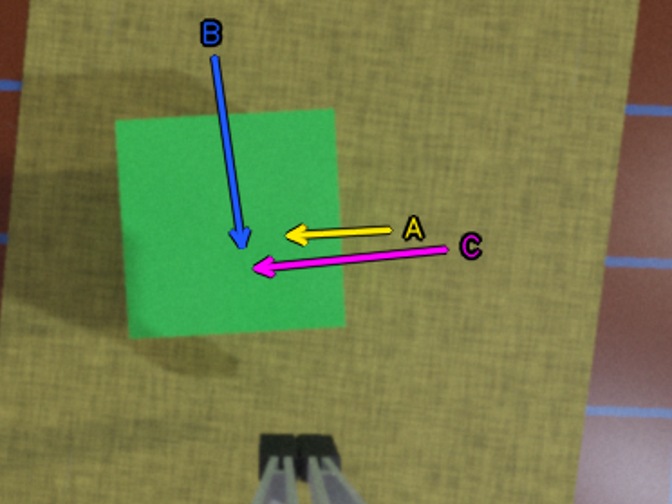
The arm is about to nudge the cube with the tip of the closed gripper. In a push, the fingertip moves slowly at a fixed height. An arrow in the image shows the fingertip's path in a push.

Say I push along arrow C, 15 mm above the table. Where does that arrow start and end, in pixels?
From (444, 249) to (256, 268)

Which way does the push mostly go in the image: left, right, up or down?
left

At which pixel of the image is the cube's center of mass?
(237, 230)

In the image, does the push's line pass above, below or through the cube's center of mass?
Below it

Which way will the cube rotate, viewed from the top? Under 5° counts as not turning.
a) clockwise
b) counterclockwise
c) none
a
